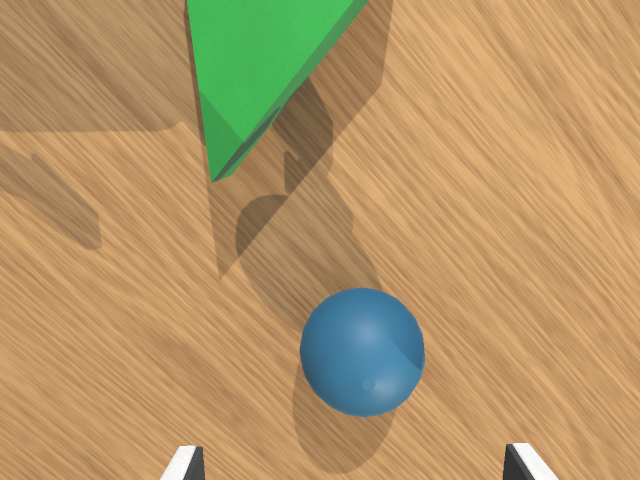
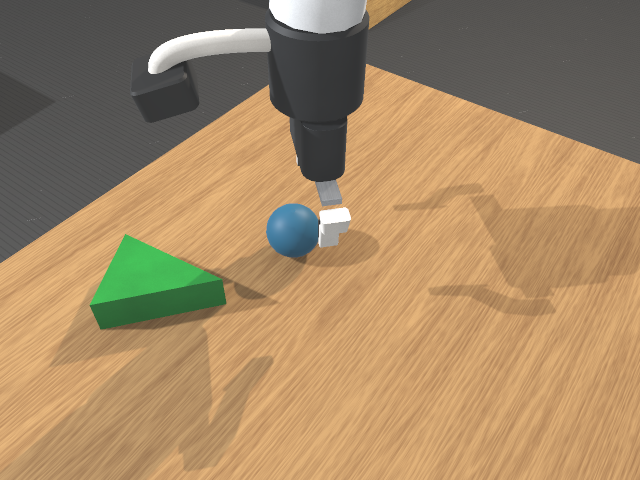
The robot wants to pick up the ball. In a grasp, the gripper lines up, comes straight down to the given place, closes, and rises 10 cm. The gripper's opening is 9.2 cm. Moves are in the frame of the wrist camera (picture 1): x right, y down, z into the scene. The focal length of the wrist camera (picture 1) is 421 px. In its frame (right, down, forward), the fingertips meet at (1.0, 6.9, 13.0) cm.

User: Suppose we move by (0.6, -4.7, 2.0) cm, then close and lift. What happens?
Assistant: It slips out as the fingers close.

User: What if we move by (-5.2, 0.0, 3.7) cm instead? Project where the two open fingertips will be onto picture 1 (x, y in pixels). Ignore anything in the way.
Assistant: (97, 416) and (330, 414)

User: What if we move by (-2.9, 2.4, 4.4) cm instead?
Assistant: (163, 467) and (387, 466)

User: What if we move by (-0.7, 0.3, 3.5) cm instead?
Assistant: (210, 426) and (445, 424)

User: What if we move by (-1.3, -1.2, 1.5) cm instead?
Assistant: (177, 408) and (445, 406)
